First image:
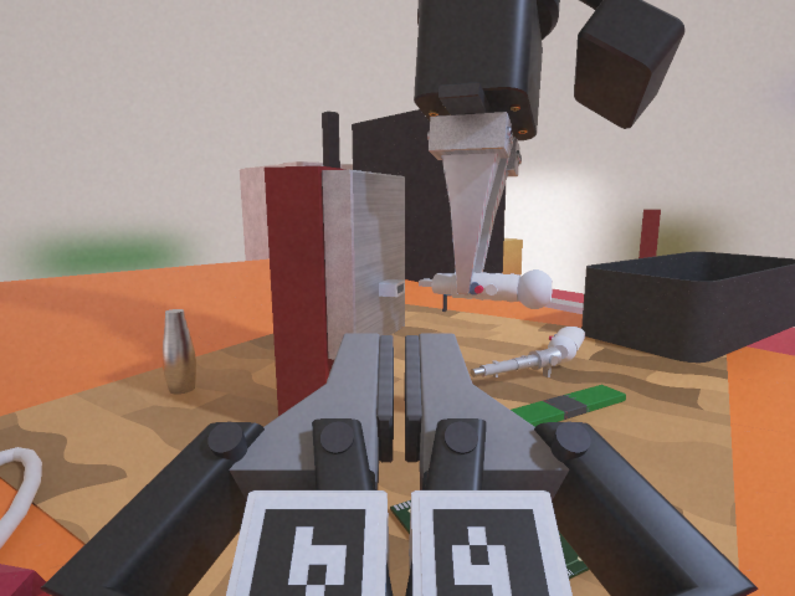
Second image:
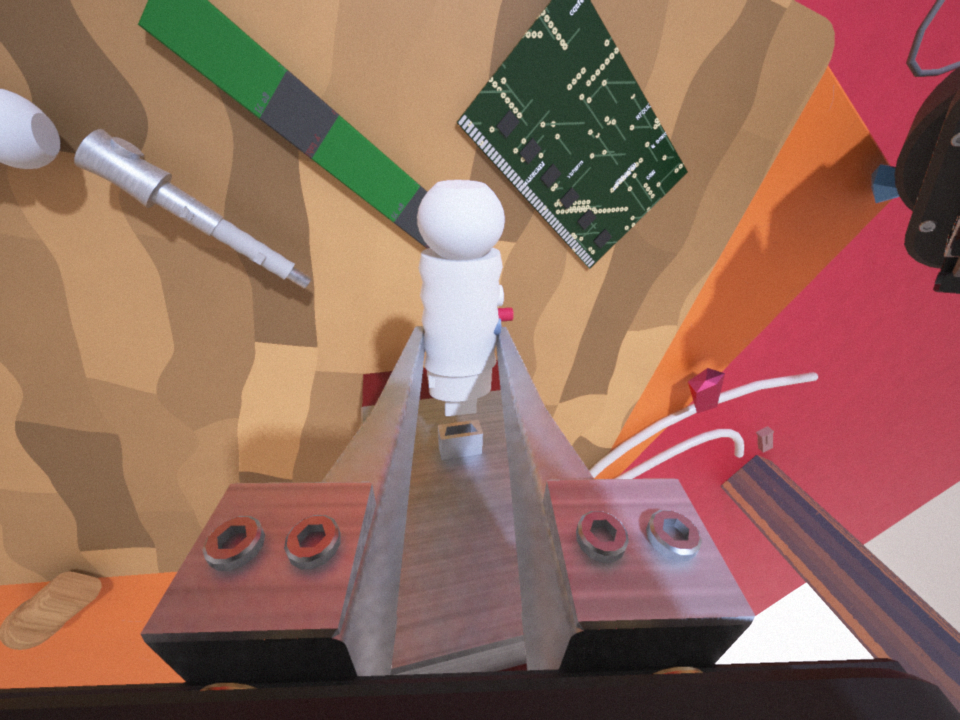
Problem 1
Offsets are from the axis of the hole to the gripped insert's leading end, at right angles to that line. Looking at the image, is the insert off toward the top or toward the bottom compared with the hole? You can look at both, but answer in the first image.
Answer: It's off toward the top of the image.
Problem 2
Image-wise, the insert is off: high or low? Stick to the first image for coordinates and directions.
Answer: High
